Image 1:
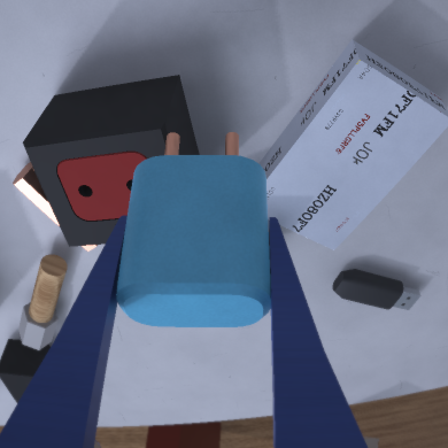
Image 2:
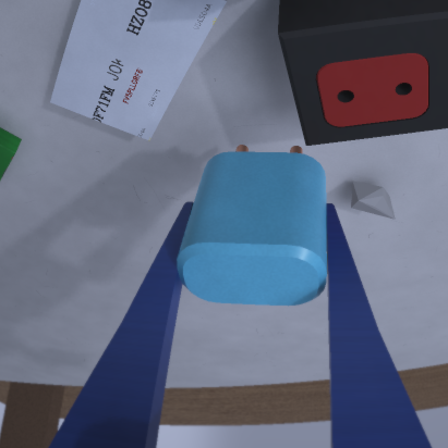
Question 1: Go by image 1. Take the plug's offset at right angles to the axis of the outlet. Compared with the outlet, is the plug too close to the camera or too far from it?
Too close
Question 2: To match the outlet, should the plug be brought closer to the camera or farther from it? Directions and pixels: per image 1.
Farther
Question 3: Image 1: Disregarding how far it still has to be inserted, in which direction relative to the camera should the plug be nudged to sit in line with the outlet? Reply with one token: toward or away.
away
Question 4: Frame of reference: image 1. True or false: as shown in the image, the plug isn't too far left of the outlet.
True
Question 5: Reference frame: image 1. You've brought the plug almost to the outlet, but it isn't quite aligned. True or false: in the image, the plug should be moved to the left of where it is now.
True
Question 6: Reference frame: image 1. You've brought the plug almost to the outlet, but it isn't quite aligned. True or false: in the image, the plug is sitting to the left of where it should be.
False
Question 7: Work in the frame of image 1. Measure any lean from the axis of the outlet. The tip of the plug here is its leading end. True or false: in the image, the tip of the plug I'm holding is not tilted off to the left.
False
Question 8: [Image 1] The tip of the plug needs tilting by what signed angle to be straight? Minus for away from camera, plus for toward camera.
-13°
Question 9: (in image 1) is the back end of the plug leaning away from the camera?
yes
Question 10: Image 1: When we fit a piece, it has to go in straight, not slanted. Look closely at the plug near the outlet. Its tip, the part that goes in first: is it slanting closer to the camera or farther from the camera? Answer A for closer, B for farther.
A
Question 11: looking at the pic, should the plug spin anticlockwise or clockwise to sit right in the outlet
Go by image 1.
anticlockwise
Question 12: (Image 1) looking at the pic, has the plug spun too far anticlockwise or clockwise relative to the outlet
clockwise
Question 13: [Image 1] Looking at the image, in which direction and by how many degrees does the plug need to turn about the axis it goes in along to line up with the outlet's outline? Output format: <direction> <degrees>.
counterclockwise 10
